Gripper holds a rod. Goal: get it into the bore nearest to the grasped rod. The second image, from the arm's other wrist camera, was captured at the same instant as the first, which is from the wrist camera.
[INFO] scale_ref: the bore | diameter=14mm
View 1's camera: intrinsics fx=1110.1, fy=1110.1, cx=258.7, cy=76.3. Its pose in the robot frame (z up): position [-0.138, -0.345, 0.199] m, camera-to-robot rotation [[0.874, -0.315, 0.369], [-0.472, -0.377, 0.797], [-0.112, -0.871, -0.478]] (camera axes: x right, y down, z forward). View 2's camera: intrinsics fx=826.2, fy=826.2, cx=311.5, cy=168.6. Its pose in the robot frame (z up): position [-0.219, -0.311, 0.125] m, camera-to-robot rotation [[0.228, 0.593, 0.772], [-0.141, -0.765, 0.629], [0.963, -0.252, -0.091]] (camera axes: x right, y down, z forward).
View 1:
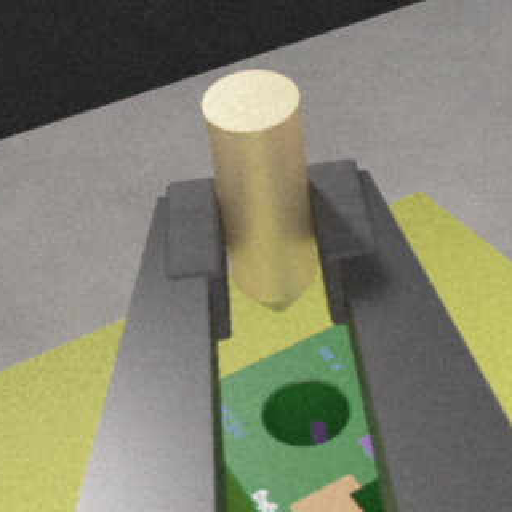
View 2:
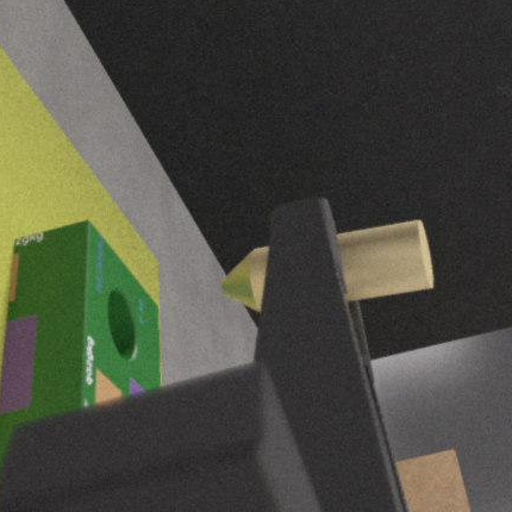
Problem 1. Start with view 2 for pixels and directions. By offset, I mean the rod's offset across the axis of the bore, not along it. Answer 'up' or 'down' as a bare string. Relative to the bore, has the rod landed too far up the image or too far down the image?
up
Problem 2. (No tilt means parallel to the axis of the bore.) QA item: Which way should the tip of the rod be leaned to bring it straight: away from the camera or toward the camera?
The tip should be leaned 7° toward the camera.
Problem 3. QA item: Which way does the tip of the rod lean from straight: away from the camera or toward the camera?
The tip leans 7° away from the camera.
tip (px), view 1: [279, 304]
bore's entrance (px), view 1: [306, 411]
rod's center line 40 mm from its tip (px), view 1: [250, 100]
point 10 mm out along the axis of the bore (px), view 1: [300, 365]
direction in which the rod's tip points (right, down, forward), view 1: [0.11, 0.79, 0.60]
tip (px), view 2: [224, 287]
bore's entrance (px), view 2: [123, 324]
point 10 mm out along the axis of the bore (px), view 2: [170, 312]
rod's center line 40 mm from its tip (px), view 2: [425, 253]
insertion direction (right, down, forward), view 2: [-0.96, 0.25, 0.09]
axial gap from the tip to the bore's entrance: 21.7 mm
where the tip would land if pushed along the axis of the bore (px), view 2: [120, 313]
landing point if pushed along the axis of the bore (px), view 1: [293, 408]
